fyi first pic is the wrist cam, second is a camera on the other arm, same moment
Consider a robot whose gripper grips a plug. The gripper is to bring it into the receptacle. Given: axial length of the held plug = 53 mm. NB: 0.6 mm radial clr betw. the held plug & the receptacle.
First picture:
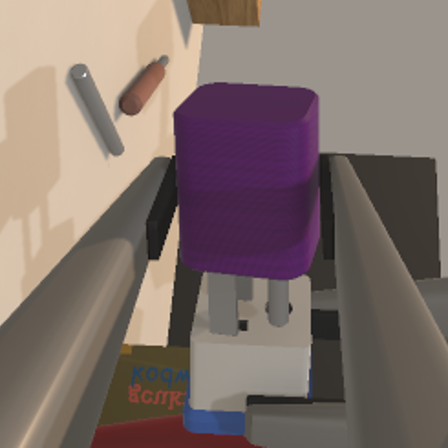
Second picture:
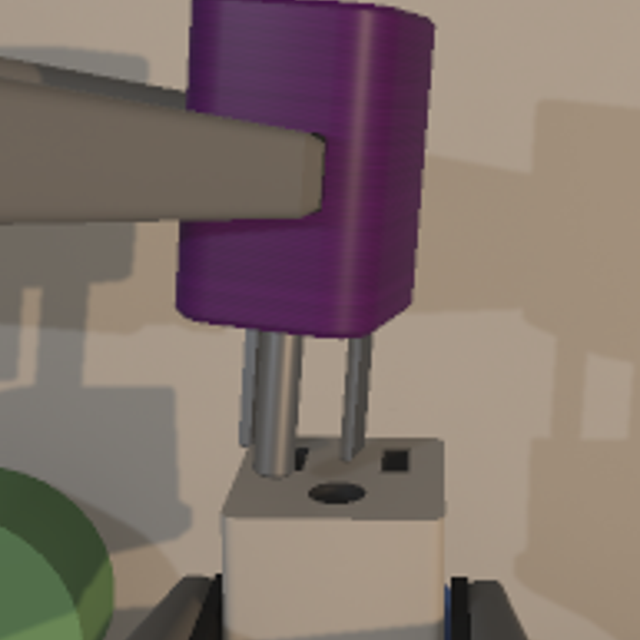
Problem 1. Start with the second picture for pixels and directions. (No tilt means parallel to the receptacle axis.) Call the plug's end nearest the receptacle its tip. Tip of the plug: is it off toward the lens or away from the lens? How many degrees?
Toward the lens, 3°
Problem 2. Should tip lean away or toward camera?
away
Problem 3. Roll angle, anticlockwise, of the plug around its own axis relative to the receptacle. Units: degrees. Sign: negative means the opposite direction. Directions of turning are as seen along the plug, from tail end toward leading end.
-11
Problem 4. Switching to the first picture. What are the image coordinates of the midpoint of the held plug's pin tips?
[253, 318]
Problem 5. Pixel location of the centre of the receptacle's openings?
[253, 306]
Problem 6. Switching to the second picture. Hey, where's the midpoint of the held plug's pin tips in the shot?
[288, 459]
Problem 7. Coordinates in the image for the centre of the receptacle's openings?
[340, 474]
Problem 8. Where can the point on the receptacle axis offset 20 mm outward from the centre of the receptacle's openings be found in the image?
[339, 311]
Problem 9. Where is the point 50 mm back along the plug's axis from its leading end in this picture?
[318, 31]
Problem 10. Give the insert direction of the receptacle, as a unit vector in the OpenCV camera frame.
[-0.01, 0.97, 0.22]
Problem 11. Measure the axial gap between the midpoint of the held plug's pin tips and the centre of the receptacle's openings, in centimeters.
0.2 cm
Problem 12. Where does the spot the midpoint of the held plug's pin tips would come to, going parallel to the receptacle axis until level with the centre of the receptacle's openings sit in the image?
[289, 474]
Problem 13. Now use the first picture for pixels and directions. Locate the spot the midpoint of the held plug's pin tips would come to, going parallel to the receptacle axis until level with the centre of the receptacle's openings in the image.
[253, 325]
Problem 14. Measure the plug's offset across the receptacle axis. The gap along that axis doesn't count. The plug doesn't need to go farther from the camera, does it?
Yes, it does.
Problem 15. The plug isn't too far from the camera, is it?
No, it isn't.
